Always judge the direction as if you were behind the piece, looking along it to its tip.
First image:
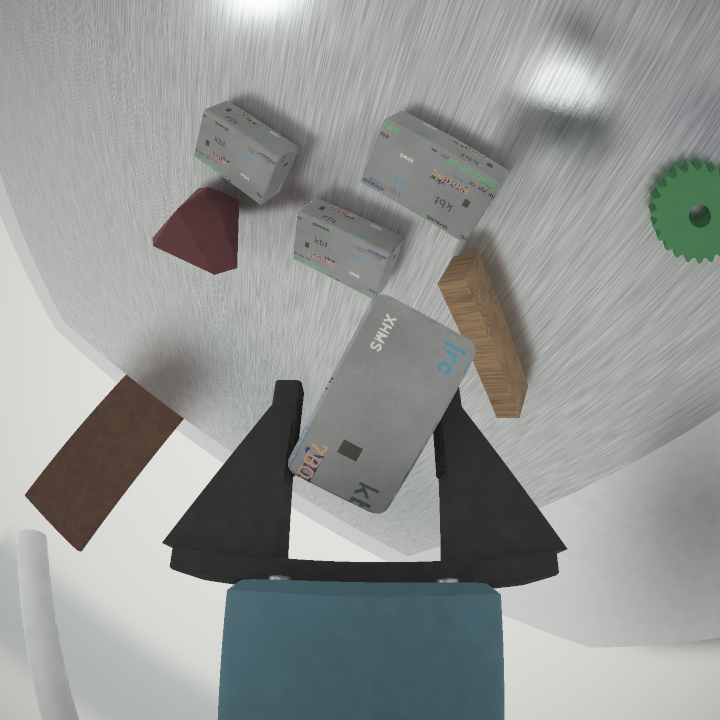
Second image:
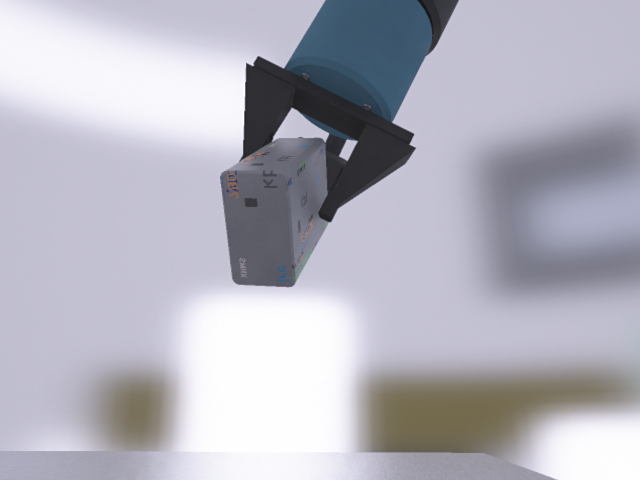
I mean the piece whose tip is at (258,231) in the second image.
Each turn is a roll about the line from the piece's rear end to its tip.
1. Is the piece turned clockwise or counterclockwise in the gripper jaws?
clockwise

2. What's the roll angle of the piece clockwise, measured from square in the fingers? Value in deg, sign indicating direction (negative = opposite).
27.3
